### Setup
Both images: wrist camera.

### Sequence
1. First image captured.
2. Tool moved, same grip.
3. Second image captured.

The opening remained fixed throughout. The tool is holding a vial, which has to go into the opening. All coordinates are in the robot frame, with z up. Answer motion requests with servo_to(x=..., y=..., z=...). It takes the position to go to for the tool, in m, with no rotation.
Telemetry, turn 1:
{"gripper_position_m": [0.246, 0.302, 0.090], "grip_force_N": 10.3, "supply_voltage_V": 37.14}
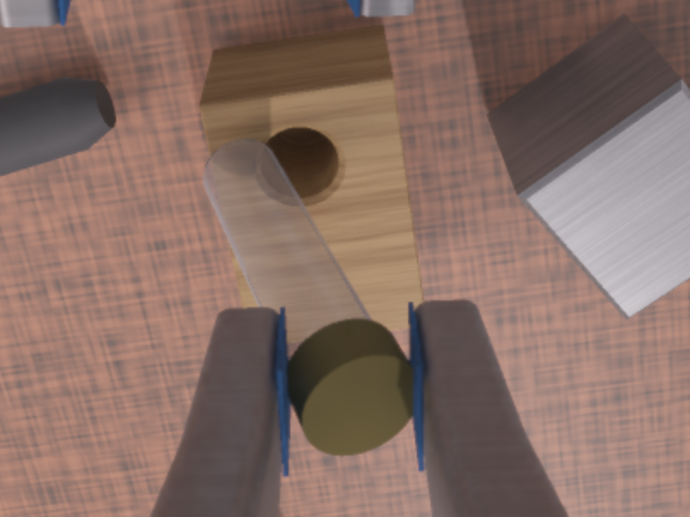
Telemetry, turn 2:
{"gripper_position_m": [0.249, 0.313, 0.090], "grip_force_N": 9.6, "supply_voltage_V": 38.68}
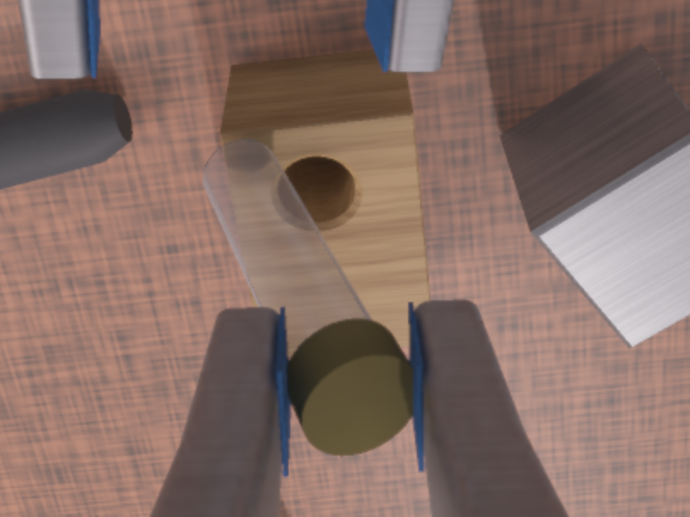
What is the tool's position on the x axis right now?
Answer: 0.249 m
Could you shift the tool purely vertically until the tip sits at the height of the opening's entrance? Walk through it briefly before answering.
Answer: Now at [0.249, 0.313, 0.090]
Move by [0.000, 0.000, -0.004]
x: 0.249 + 0.000 = 0.249
y: 0.313 + 0.000 = 0.313
z: 0.090 - 0.004 = 0.086
Final answer: servo_to(x=0.249, y=0.313, z=0.086)
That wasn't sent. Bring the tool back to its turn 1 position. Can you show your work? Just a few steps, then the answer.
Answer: Now at [0.249, 0.313, 0.090]
Move by [-0.003, -0.011, 0.000]
x: 0.249 - 0.003 = 0.246
y: 0.313 - 0.011 = 0.302
z: 0.090 + 0.000 = 0.090
Final answer: servo_to(x=0.246, y=0.302, z=0.090)
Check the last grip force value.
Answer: 9.6 N
